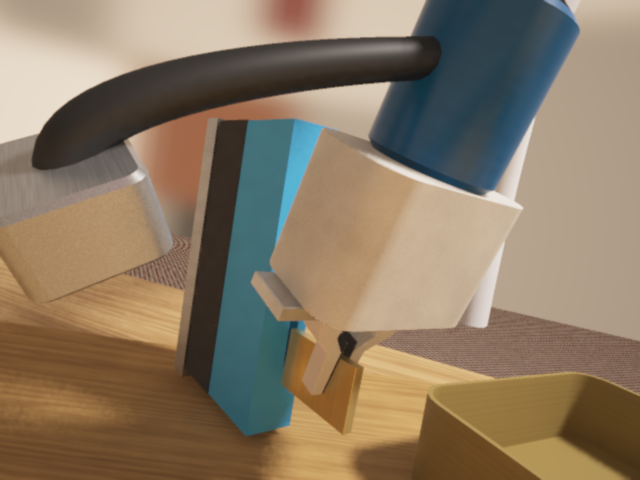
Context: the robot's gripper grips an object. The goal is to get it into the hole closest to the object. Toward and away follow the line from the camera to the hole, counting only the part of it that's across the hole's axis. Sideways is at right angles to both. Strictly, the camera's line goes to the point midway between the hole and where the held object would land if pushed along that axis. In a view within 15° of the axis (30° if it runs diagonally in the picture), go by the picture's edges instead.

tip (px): [289, 356]
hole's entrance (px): [291, 339]
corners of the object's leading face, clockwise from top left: [291, 328], [299, 328], [288, 383], [280, 384]
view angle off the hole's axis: 41°
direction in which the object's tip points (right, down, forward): [-0.60, -0.16, 0.79]
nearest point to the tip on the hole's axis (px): [298, 343]
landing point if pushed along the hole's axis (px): [283, 351]
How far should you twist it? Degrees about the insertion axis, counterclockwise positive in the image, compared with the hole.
+3
